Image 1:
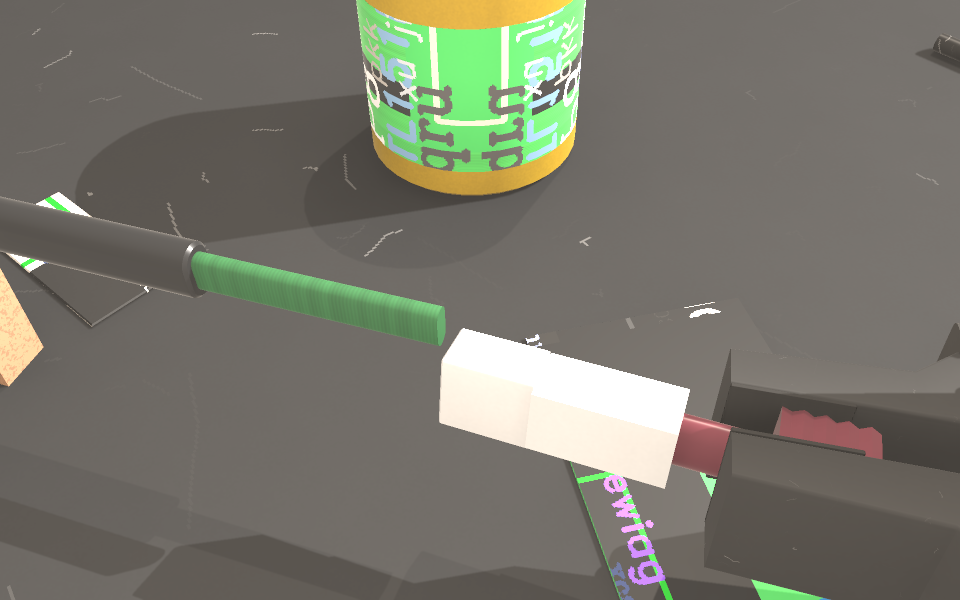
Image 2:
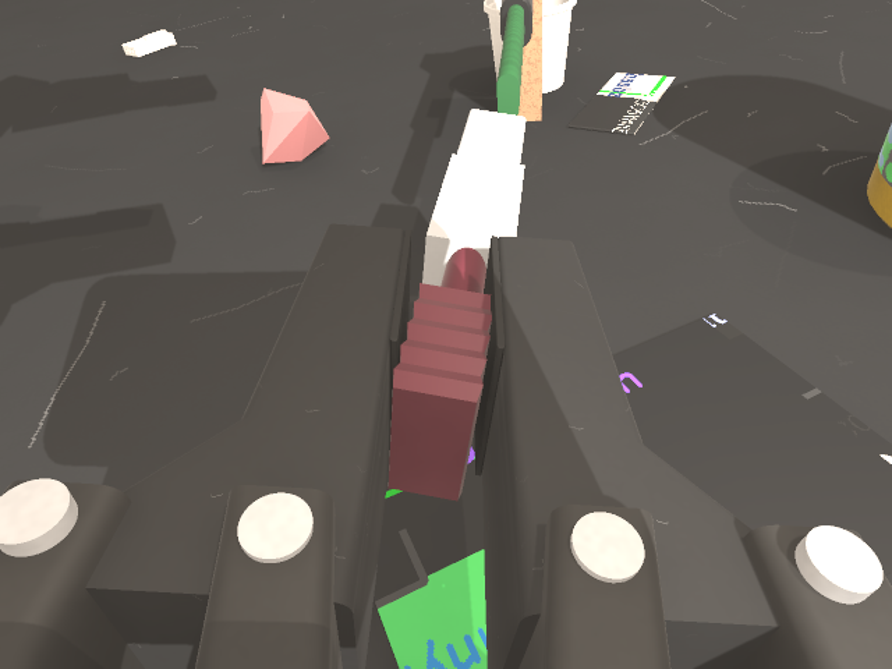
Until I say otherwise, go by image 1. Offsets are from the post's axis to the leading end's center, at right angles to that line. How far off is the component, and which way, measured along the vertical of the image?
7.7 mm toward the bottom

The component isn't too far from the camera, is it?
Yes, it is.

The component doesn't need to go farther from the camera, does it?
No, it doesn't.

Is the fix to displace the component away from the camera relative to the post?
No

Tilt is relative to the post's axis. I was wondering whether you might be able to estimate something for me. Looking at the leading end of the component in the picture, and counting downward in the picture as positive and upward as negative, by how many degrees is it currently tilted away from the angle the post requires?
-2°

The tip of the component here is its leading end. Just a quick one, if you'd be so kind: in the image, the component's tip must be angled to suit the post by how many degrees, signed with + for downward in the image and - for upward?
+2°

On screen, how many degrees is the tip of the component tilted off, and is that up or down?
2°, up
